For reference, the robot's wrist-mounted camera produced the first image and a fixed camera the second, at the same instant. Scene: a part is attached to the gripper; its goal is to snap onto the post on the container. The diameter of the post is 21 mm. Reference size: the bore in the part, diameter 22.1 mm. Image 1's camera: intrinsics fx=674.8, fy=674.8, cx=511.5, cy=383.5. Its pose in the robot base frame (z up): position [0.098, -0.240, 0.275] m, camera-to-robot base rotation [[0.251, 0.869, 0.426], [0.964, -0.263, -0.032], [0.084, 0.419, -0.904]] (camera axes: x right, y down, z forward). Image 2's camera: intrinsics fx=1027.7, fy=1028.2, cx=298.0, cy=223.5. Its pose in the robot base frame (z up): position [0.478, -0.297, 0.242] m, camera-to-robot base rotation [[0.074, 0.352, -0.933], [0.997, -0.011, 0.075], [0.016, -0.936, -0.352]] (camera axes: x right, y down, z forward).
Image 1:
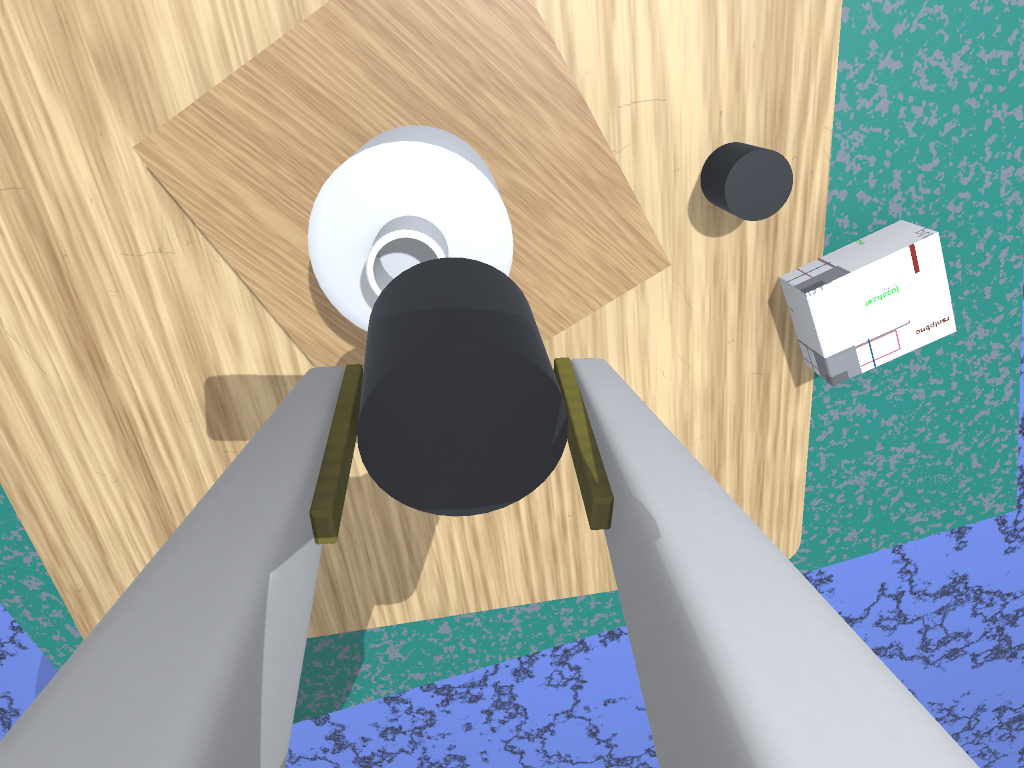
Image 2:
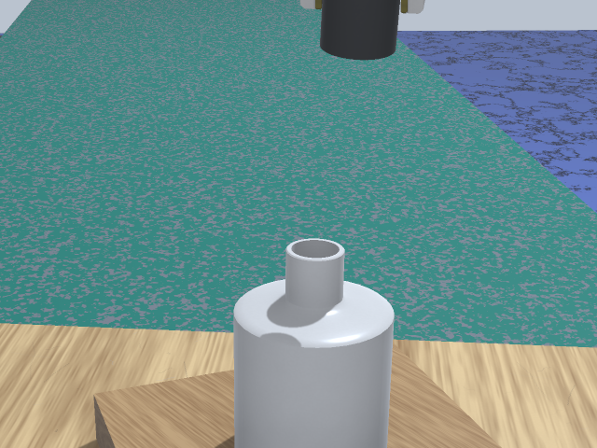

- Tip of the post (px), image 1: (407, 271)
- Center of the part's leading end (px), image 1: (452, 334)
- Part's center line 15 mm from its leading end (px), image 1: (458, 385)
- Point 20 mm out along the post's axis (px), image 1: (402, 294)
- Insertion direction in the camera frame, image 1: [-0.08, -0.42, 0.90]
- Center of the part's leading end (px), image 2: (357, 47)
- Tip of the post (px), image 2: (315, 248)
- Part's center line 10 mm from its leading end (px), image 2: (359, 18)
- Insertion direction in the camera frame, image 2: [-0.02, 0.94, 0.35]
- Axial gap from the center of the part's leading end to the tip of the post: 70.7 mm
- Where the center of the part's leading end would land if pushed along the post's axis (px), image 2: (350, 242)
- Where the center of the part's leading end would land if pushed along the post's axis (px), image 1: (451, 235)
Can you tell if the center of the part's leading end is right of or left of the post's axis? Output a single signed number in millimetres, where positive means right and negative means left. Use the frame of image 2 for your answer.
12.6
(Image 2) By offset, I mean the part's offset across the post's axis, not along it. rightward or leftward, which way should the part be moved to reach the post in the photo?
leftward
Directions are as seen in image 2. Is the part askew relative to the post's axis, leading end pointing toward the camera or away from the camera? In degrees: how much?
7° away
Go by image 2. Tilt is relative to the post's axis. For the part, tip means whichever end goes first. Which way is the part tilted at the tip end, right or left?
Left
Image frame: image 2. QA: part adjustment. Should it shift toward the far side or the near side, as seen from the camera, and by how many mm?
Near side, 7.3 mm
